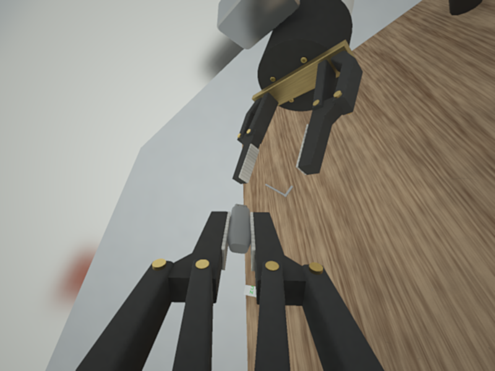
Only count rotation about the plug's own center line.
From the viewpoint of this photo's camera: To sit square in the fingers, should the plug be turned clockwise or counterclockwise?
counterclockwise
